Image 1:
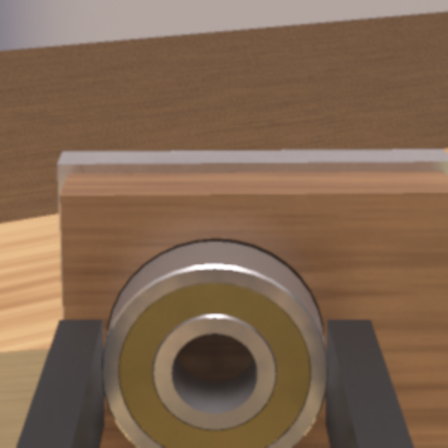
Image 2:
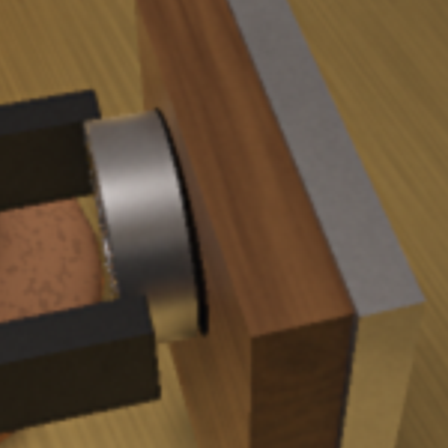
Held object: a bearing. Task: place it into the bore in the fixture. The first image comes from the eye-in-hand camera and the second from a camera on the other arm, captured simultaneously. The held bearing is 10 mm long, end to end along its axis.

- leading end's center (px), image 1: [215, 344]
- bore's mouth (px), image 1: [215, 342]
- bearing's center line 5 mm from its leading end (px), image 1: [215, 359]
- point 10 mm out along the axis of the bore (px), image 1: [217, 372]
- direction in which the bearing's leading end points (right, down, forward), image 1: [0.01, -0.20, 0.98]
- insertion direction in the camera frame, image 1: [-0.03, -0.20, 0.98]
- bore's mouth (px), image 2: [179, 223]
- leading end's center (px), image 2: [173, 224]
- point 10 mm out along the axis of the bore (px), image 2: [107, 238]
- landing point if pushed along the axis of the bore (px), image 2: [179, 222]
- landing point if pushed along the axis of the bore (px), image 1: [215, 341]
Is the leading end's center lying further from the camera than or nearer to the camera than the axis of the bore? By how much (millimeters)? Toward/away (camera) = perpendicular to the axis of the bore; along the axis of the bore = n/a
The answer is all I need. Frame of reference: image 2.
0.1 mm nearer
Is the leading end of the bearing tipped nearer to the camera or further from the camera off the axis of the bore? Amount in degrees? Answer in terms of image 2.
1° nearer
